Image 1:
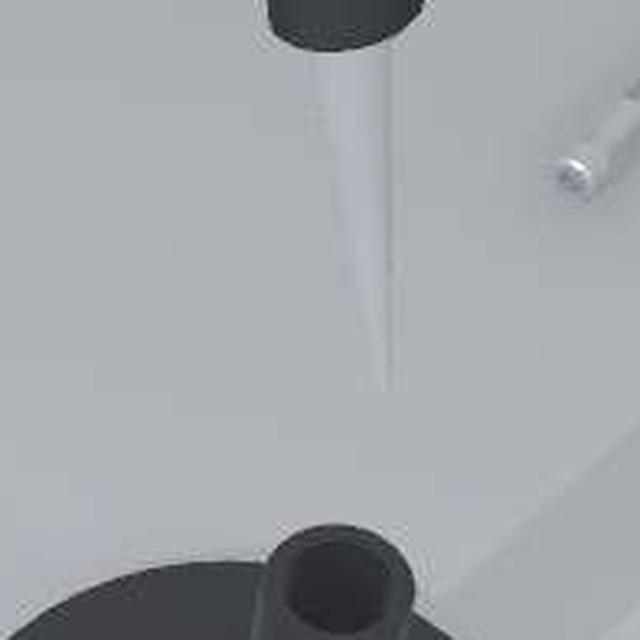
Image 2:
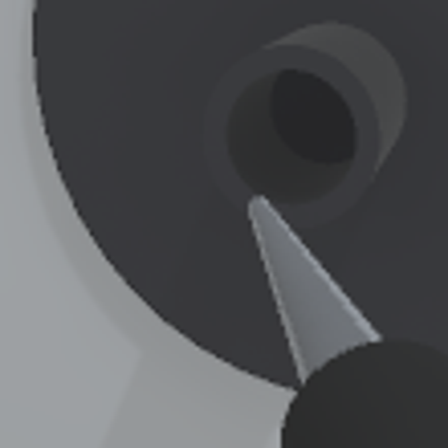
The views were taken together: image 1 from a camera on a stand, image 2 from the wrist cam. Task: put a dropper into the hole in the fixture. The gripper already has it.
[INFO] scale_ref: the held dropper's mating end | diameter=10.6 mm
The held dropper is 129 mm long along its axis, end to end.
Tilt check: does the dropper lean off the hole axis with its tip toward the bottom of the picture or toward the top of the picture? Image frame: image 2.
Up
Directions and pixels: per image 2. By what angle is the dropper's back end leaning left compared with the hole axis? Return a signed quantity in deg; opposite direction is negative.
-17
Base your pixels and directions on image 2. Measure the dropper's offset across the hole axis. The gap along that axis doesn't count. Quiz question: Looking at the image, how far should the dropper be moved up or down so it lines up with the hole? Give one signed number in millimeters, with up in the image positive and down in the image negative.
+3.3 mm
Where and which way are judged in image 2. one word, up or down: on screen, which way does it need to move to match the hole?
up
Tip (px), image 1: (383, 382)
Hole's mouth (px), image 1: (338, 587)
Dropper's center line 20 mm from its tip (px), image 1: (369, 247)
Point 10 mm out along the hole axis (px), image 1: (347, 546)
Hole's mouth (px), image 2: (291, 138)
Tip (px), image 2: (257, 206)
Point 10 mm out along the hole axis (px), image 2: (283, 145)
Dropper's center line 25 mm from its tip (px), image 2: (312, 306)
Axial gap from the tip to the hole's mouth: 42.6 mm
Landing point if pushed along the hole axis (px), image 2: (295, 166)
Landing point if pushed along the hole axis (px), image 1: (342, 567)
